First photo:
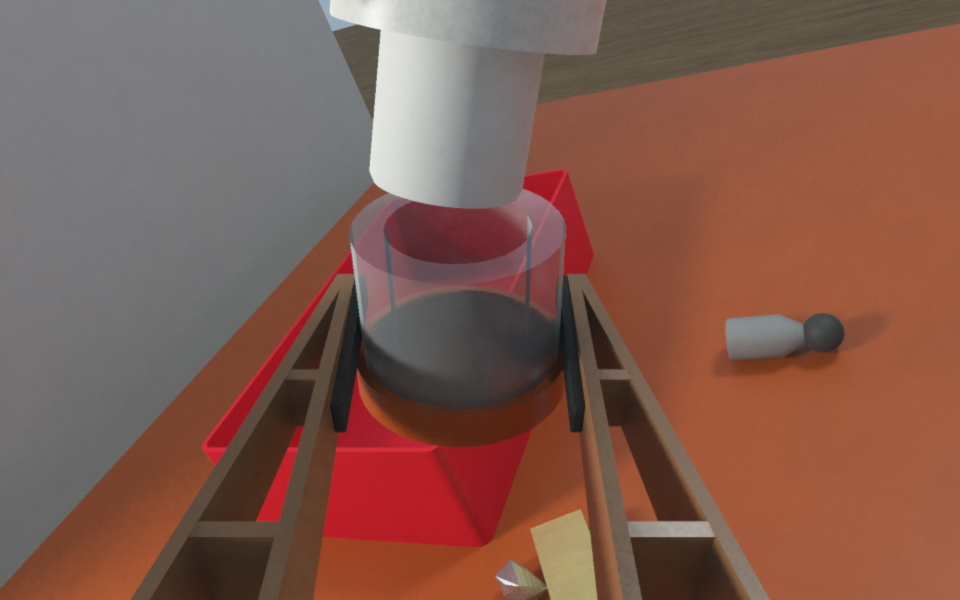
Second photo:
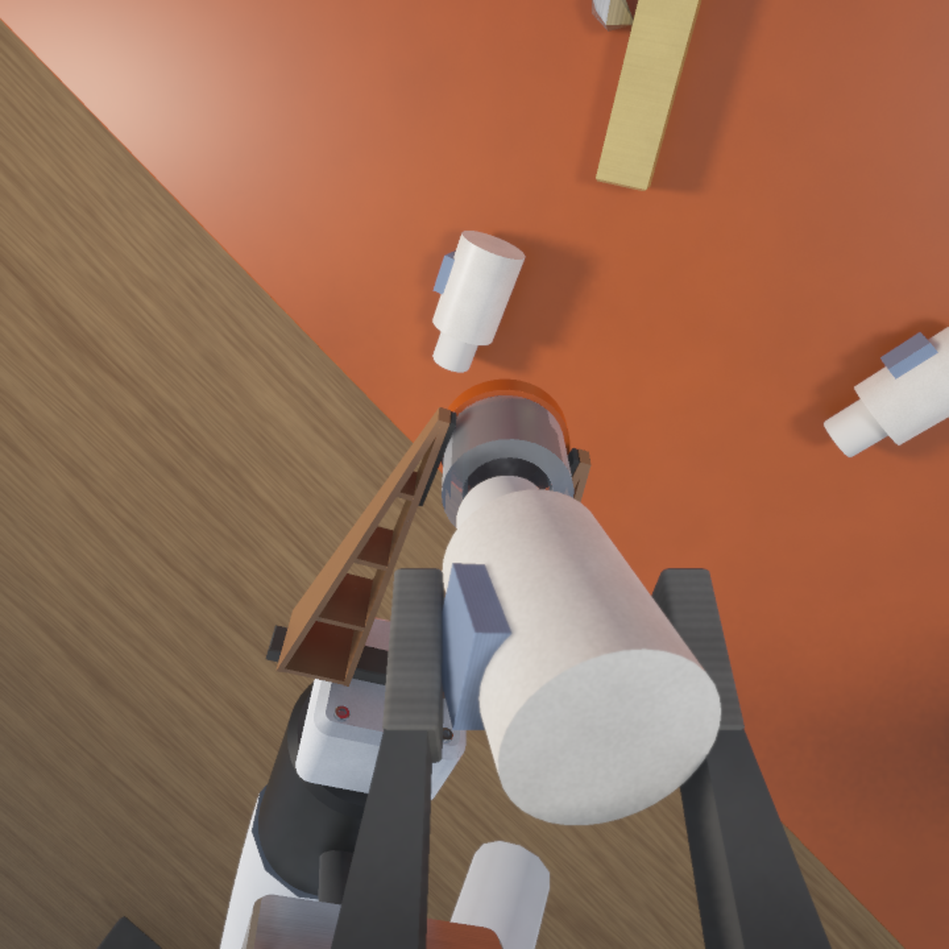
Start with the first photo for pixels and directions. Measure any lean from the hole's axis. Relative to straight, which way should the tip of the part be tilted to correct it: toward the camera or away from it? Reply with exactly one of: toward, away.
away

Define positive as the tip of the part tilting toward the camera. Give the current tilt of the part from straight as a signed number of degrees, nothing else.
10

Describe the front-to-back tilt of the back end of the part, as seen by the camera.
Leaning away from the camera

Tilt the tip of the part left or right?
Right

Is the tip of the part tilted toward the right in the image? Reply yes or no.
no

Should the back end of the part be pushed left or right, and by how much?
Left, 9°

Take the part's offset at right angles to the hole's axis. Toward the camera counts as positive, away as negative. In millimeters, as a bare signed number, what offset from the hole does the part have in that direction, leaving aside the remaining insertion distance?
1

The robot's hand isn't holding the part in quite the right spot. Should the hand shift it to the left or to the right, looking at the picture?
It should shift it to the right.
